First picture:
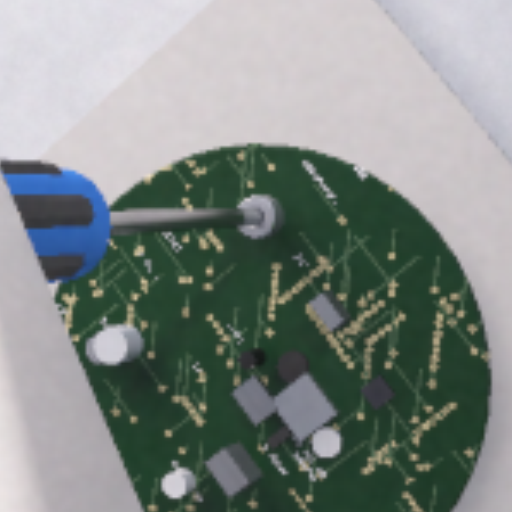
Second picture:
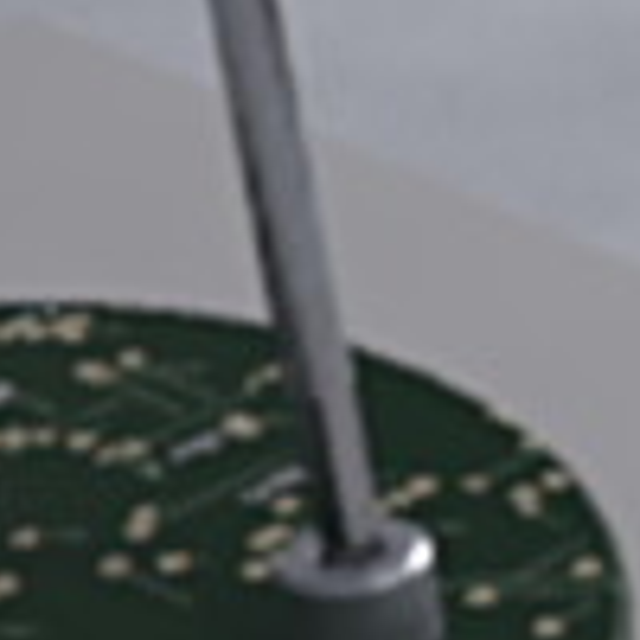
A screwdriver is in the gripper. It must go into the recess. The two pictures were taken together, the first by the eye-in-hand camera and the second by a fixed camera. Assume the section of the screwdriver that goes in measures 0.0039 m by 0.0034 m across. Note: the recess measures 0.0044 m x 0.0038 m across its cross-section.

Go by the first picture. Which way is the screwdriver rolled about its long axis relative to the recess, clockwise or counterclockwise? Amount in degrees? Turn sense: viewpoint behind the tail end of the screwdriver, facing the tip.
Unclear from this view: probably between 21.0° clockwise and 22.0° counterclockwise. I'd look again from closer, or from another side.
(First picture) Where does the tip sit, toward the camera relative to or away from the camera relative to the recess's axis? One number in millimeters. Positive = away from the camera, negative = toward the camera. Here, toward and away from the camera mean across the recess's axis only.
0.0
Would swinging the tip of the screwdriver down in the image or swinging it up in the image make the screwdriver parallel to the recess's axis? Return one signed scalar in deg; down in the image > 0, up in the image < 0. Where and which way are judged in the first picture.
0.4
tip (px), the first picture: [252, 217]
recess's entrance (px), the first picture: [254, 217]
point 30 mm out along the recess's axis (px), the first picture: [199, 218]
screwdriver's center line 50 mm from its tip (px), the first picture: [152, 221]
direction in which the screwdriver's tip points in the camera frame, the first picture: [0.44, 0.12, 0.89]
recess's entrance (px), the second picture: [350, 551]
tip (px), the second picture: [347, 535]
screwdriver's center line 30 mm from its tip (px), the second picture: [254, 57]
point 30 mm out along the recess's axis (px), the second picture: [262, 74]
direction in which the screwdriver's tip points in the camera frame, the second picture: [0.04, 0.83, 0.56]
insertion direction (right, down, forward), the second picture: [0.03, 0.83, 0.56]
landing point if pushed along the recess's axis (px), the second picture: [350, 551]
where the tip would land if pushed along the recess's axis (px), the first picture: [254, 217]
